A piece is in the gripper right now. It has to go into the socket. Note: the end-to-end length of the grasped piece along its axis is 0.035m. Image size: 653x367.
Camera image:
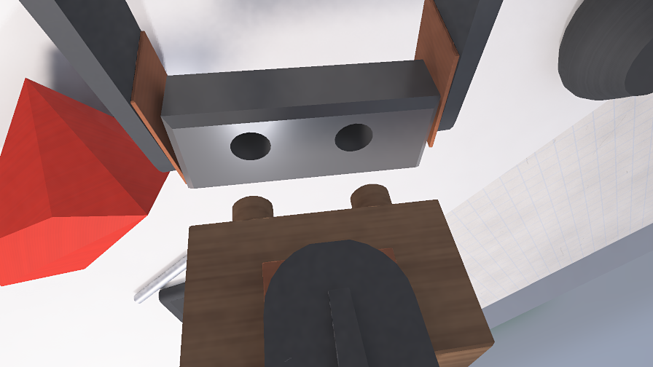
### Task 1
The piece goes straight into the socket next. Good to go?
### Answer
Yes. It's lined up and straight, so slide it straight in.
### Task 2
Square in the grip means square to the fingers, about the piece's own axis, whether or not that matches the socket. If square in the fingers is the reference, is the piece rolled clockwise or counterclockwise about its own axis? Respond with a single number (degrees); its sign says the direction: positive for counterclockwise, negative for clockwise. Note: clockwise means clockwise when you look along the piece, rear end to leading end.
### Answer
+1
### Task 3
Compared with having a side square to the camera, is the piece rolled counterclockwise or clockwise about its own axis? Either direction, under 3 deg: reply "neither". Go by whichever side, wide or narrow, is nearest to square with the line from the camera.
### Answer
clockwise
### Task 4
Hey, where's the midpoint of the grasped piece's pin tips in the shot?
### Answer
(311, 199)
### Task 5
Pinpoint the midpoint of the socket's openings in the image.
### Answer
(303, 142)
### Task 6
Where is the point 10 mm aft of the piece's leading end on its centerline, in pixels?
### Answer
(318, 241)
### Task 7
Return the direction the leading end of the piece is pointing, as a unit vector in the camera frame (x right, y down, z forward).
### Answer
[-0.15, -0.78, 0.61]
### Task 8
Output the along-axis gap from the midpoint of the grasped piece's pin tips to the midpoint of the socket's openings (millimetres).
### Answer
17.0
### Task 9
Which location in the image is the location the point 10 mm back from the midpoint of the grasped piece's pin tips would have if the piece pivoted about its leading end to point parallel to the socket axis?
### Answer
(318, 241)
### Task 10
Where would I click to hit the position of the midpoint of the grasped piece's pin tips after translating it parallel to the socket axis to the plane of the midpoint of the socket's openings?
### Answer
(302, 141)
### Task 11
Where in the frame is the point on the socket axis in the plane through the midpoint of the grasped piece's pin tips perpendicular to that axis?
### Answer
(312, 200)
